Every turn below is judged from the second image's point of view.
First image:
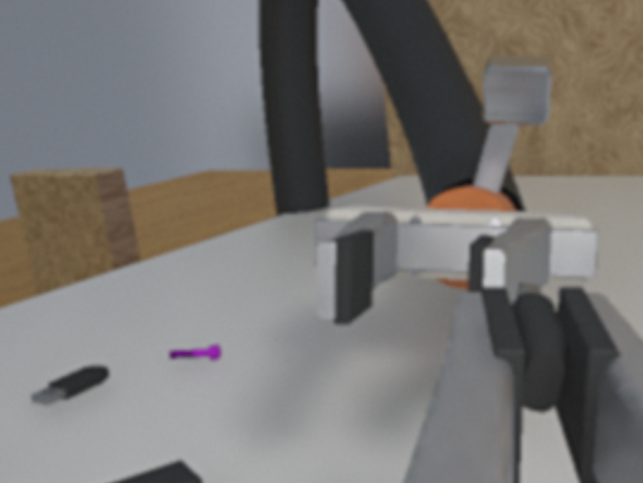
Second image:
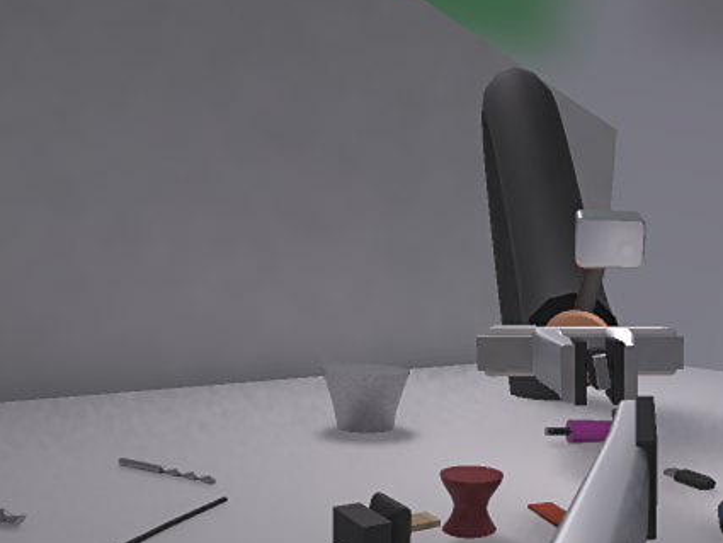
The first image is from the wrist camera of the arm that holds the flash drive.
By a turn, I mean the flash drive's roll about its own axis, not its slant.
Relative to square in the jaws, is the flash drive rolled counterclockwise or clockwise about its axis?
Counterclockwise
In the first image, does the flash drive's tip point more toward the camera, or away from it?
Away
